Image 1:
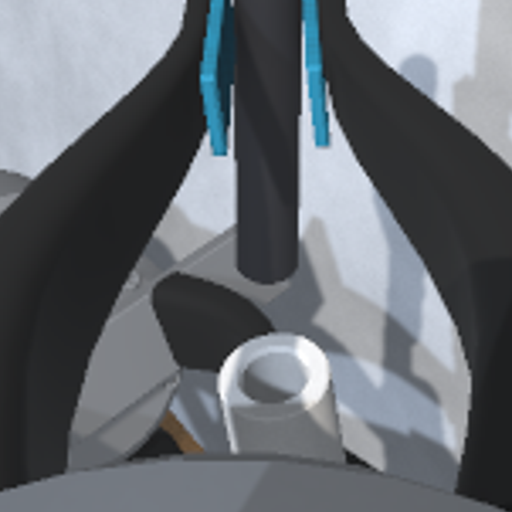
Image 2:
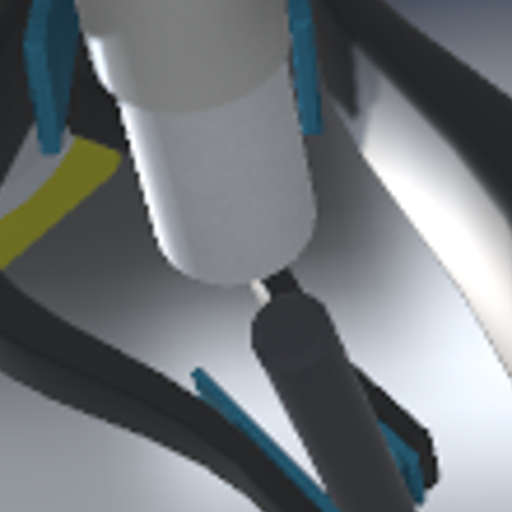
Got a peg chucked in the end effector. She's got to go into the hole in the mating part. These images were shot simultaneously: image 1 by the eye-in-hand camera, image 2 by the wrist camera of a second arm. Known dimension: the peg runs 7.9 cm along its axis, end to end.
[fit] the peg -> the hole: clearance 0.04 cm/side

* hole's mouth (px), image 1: [273, 373]
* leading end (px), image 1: [266, 268]
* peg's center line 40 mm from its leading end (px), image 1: [268, 54]
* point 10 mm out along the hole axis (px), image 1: [264, 325]
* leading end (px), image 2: [288, 326]
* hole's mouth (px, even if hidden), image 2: [235, 218]
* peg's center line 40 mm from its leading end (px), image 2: [359, 473]
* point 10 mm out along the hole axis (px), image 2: [248, 272]
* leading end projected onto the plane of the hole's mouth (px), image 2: [266, 229]
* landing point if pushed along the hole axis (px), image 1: [282, 355]

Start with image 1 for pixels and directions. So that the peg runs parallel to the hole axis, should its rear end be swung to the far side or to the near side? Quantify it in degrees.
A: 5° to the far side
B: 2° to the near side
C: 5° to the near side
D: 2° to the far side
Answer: D

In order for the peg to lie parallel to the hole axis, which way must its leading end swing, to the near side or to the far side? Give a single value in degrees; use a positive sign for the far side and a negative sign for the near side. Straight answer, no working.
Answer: -2

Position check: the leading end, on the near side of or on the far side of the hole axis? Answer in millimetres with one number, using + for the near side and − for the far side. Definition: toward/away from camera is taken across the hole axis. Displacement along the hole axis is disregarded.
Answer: -3.6

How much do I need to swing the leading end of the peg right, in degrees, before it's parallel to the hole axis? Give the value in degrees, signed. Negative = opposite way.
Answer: 9

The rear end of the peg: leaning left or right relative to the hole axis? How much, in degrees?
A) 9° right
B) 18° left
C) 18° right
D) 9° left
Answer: A

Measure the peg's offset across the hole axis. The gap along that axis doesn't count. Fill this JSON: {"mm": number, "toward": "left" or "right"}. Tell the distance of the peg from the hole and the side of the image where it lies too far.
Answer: {"mm": 2.0, "toward": "right"}

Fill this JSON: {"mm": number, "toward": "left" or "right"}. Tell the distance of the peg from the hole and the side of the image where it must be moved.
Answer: {"mm": 2.0, "toward": "left"}
